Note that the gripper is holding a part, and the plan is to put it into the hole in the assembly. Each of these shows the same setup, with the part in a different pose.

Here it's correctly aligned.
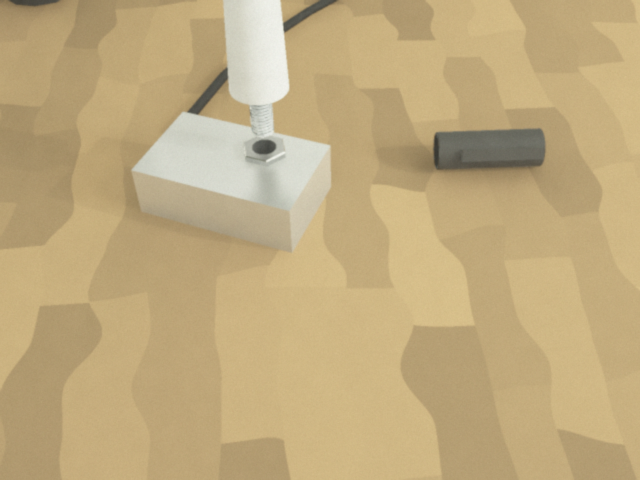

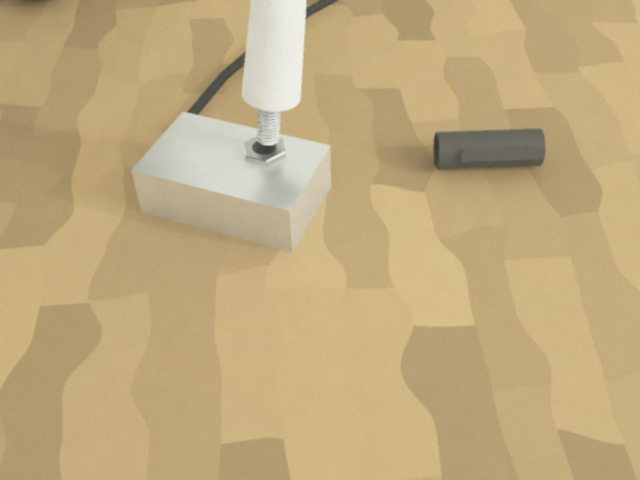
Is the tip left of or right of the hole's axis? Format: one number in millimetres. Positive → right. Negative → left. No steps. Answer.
+2

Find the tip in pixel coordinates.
[267, 139]

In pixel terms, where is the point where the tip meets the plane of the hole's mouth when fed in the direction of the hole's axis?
[268, 145]

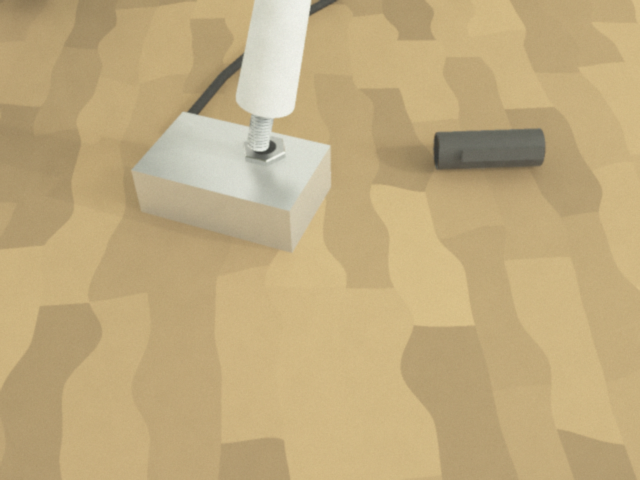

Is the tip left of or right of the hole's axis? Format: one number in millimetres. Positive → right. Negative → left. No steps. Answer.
-3

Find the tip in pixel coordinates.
[257, 145]

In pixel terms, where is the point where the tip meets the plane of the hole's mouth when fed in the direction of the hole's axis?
[258, 151]

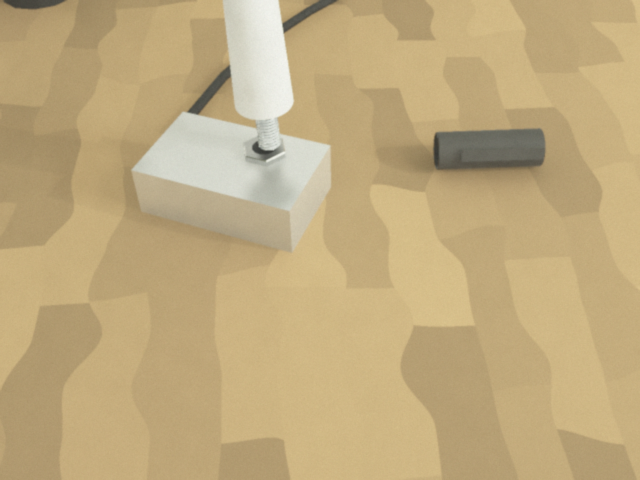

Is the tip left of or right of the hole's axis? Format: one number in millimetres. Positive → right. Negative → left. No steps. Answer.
+3

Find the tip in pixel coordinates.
[269, 143]

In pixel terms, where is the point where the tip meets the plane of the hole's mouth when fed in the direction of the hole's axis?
[269, 145]

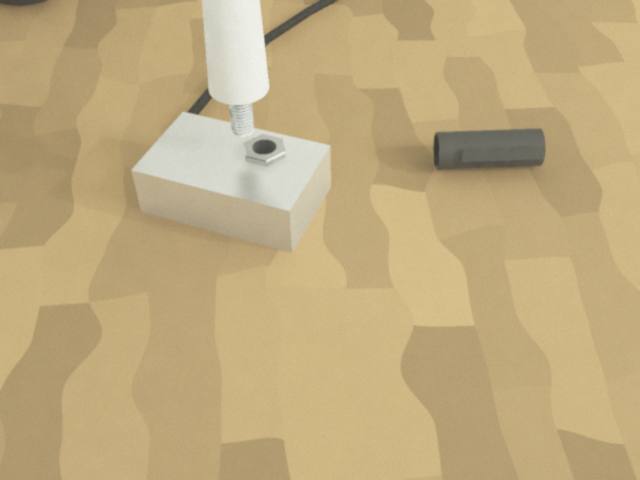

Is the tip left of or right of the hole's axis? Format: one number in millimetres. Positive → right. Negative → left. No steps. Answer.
-9

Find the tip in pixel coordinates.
[243, 130]

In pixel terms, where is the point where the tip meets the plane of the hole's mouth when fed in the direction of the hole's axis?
[244, 148]

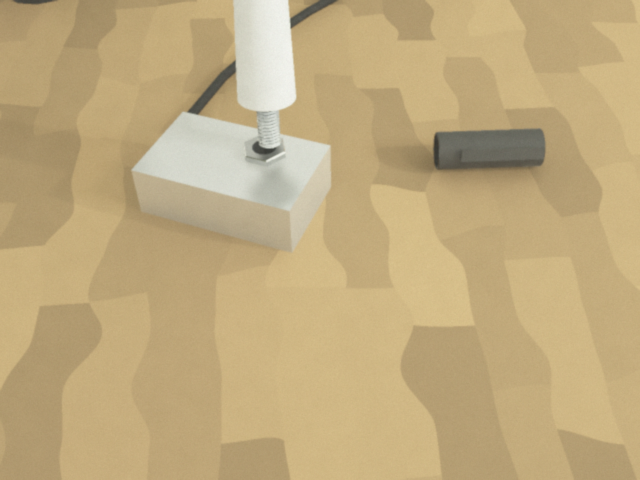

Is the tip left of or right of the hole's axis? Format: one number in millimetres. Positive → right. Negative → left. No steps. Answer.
+3

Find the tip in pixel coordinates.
[269, 142]

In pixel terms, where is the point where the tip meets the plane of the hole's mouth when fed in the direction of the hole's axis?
[269, 145]

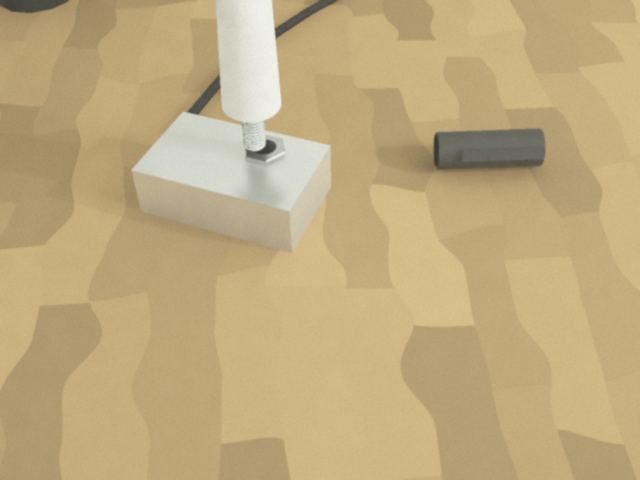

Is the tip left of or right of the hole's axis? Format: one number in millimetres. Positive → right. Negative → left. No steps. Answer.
-4

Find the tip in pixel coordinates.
[254, 144]

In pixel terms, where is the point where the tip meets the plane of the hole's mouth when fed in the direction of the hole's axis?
[254, 147]
